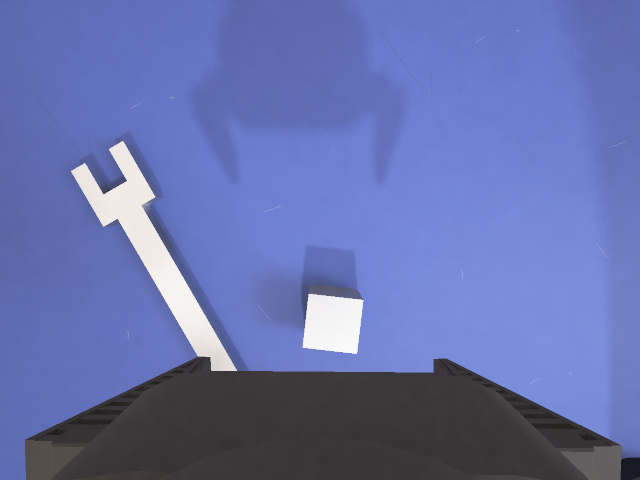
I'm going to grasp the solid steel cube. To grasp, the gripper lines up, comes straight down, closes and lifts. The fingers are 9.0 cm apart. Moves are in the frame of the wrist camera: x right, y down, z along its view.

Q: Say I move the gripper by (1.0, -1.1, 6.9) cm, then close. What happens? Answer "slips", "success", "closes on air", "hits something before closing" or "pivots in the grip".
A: closes on air

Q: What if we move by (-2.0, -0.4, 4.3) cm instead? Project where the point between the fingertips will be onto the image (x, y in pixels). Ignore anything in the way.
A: (282, 329)

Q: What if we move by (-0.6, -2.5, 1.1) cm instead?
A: (308, 301)
